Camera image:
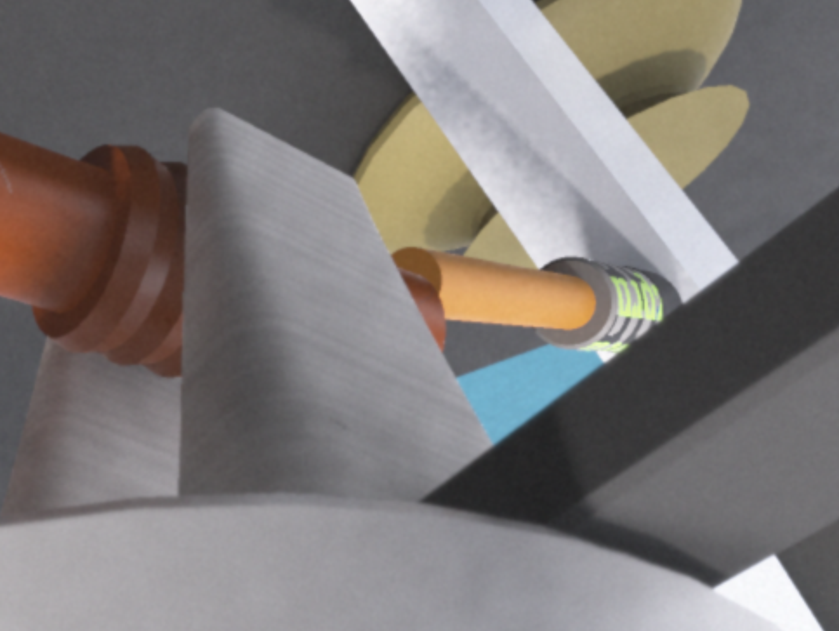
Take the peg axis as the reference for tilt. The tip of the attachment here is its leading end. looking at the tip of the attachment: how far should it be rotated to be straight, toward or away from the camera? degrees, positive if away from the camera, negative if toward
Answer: +22.2°

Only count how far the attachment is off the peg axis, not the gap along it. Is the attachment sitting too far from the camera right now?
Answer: No

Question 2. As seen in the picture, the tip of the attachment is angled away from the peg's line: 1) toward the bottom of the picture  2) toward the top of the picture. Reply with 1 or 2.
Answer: 1

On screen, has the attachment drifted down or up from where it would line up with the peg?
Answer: Down

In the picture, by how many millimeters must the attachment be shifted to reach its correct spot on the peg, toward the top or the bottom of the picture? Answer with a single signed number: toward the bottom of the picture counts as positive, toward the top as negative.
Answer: -6.3 mm

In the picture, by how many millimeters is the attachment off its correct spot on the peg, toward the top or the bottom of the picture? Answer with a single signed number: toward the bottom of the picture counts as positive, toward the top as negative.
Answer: +6.3 mm
